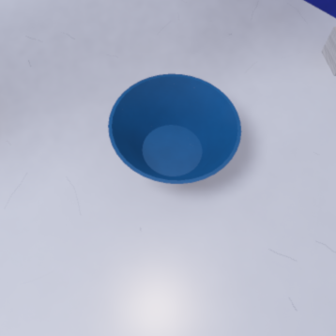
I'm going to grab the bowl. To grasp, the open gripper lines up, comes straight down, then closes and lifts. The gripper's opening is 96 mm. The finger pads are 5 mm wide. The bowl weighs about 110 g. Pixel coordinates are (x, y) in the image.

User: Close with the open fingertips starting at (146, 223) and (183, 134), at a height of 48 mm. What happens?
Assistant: It swings in the fingers, since they grip too far from its center of mass.
